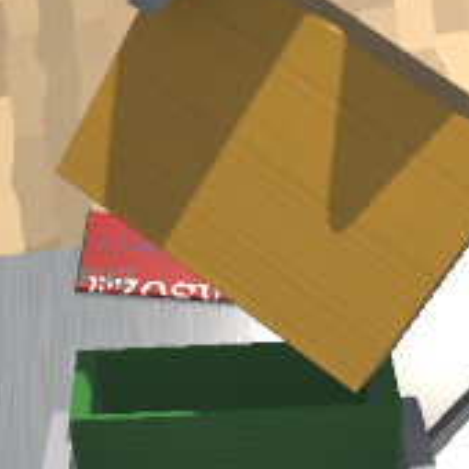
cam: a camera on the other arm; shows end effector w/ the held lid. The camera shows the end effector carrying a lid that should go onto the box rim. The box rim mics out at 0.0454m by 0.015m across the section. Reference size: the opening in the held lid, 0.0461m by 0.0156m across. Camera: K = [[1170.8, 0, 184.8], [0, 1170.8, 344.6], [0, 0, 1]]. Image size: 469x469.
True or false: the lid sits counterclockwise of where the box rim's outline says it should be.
False.
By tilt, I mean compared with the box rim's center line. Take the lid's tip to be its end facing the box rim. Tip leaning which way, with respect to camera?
Toward the camera.
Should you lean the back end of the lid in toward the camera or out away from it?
toward
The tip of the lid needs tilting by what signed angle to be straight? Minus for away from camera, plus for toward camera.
-11°
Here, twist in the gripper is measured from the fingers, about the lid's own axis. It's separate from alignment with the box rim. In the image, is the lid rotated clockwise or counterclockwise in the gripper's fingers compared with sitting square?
clockwise
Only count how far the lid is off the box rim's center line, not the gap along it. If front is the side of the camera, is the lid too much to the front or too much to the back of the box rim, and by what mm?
Too much to the back, 2.8 mm.
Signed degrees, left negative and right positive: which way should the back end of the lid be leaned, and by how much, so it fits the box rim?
-32°
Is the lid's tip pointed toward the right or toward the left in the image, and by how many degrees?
Toward the left, 32°
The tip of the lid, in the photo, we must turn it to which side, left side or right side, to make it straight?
right
